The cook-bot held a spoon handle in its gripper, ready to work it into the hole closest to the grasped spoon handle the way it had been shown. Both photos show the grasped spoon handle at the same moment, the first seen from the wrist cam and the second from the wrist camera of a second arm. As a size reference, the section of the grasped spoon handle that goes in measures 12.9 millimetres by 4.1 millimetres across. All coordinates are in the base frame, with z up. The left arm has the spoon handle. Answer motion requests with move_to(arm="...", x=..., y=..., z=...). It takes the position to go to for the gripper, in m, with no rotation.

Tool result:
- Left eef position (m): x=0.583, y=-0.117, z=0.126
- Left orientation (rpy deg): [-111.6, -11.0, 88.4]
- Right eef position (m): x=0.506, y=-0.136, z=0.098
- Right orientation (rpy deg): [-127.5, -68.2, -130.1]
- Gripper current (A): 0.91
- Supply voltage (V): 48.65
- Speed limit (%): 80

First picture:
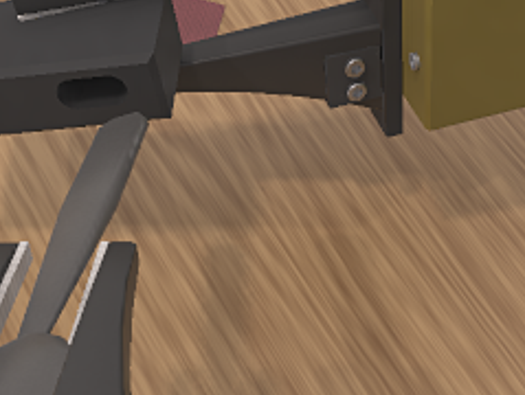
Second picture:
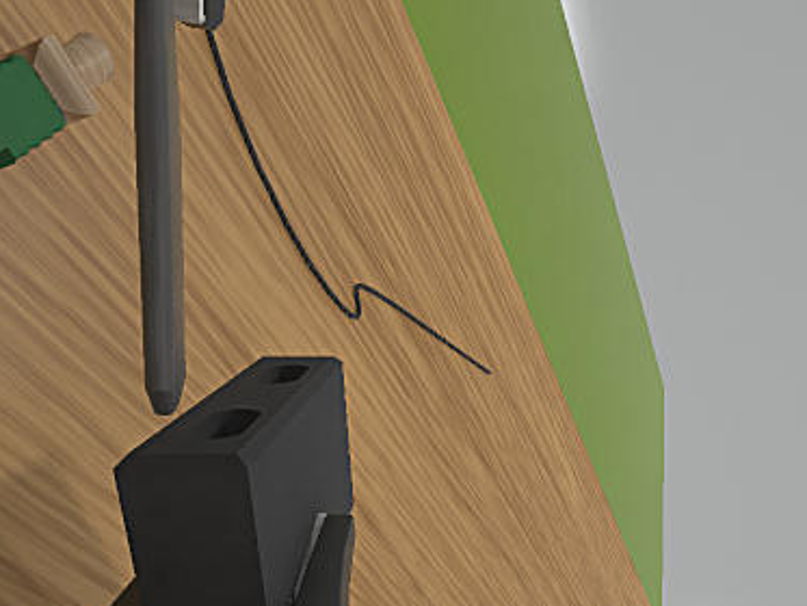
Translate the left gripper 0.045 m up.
move_to(arm="left", x=0.583, y=-0.117, z=0.171)

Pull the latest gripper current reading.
0.91 A
